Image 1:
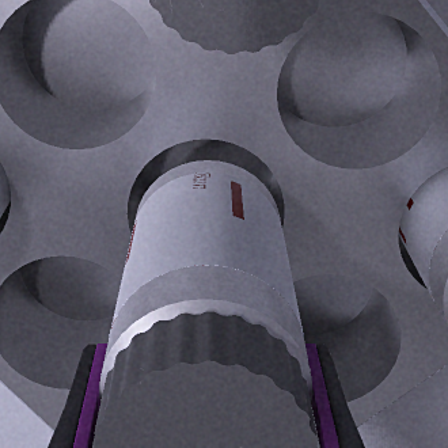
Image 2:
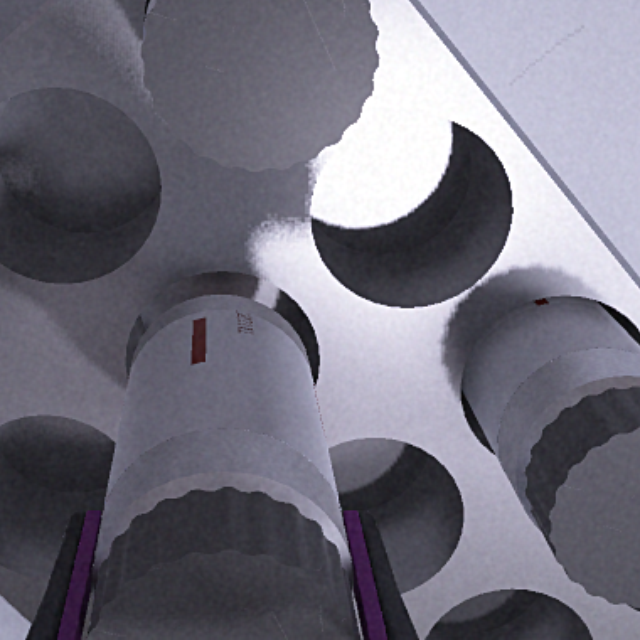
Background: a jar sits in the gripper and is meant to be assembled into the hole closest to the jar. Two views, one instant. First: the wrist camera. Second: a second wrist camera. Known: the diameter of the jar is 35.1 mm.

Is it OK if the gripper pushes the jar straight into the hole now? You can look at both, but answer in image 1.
Yes. It's lined up and straight, so slide it straight in.
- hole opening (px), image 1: (205, 213)
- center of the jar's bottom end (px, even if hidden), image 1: (207, 224)
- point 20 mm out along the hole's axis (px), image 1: (205, 253)
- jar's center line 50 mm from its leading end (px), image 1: (206, 354)
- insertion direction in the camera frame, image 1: [0.00, -0.24, 0.97]
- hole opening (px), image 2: (222, 362)
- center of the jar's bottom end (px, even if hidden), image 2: (220, 373)
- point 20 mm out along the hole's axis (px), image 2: (222, 413)
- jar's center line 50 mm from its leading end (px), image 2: (222, 538)
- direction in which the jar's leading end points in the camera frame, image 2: [-0.01, -0.24, 0.97]
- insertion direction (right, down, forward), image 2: [0.00, -0.24, 0.97]
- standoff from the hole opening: 5.3 mm
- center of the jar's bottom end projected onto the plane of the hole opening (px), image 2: (220, 360)
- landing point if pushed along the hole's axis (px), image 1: (207, 214)
